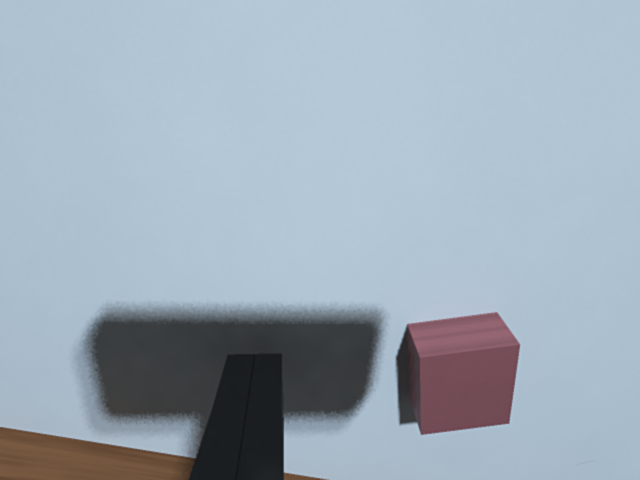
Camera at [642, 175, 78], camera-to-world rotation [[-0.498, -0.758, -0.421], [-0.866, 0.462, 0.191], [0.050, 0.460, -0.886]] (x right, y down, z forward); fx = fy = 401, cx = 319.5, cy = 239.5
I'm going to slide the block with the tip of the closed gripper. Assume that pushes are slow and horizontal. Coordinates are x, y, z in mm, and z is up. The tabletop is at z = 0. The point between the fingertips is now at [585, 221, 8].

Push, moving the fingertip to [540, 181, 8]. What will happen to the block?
It slides, and turns counterclockwise by about 35° (seen from above).

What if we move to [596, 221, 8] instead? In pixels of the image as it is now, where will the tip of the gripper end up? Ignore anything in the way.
[227, 344]
